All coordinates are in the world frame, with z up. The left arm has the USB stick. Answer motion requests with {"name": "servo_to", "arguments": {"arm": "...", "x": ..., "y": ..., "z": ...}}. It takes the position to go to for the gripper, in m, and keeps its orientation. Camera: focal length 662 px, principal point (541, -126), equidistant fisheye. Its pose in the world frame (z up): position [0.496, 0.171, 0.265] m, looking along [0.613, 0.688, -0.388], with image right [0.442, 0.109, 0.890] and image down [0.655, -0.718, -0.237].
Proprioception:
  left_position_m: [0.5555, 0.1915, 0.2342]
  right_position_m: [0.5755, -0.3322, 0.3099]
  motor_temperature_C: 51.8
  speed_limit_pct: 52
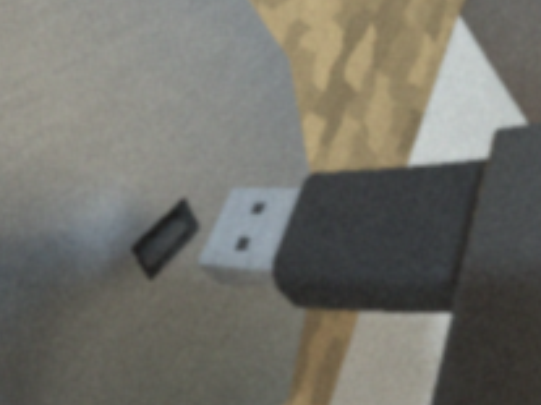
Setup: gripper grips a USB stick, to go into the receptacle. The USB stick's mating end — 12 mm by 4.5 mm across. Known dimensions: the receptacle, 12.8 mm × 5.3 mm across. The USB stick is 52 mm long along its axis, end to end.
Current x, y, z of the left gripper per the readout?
[0.5555, 0.1915, 0.2342]

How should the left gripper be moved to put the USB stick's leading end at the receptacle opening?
{"name": "servo_to", "arguments": {"arm": "left", "x": 0.5529, "y": 0.1890, "z": 0.2262}}

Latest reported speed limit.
52%
